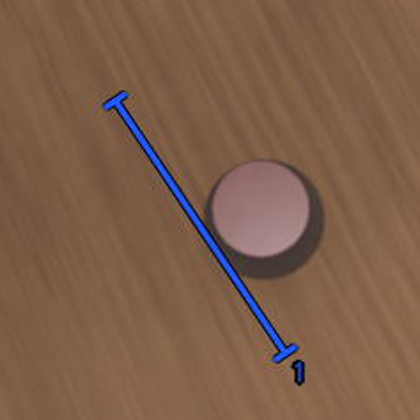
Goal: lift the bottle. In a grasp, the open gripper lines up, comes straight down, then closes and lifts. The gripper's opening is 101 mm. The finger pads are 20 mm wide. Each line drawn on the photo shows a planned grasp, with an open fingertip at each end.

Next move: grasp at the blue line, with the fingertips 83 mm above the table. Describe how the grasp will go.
A finger catches its edge, and pushes it aside.
